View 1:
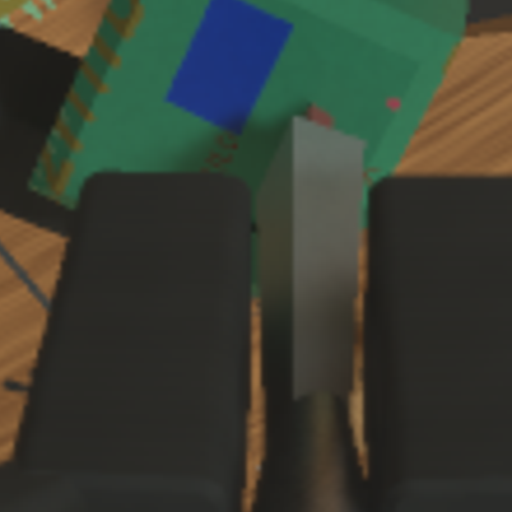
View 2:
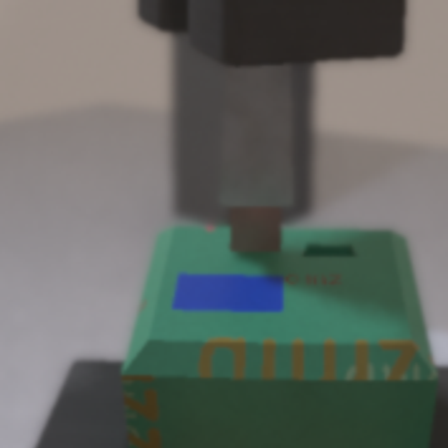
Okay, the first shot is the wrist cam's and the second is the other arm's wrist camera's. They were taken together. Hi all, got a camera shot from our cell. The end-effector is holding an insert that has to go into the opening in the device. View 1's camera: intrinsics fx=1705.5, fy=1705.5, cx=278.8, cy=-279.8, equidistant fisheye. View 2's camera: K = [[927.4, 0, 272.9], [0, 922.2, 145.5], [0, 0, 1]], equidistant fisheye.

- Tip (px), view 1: (310, 133)
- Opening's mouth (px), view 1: (275, 211)
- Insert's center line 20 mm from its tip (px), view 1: (308, 287)
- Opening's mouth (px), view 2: (328, 250)
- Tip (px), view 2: (255, 248)
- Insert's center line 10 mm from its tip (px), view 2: (257, 145)
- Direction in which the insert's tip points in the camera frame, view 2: [-0.02, 0.96, 0.27]
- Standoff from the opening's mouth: 0.0003 m
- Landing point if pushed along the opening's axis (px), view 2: (255, 250)
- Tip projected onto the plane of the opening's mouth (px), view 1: (310, 132)
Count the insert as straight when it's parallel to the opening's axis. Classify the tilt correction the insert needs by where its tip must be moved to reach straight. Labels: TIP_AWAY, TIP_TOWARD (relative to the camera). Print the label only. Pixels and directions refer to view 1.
TIP_AWAY
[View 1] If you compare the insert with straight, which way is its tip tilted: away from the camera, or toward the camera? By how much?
Toward the camera, 1.6 degrees
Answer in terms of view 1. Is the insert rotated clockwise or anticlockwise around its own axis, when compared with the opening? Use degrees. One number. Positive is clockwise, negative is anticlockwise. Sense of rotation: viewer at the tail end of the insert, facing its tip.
-1.9
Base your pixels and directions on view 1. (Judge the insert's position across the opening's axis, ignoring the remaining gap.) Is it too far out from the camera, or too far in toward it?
Too far in toward the camera, 6.9 mm.
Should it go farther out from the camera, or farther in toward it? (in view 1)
Farther out from the camera, 6.9 mm.
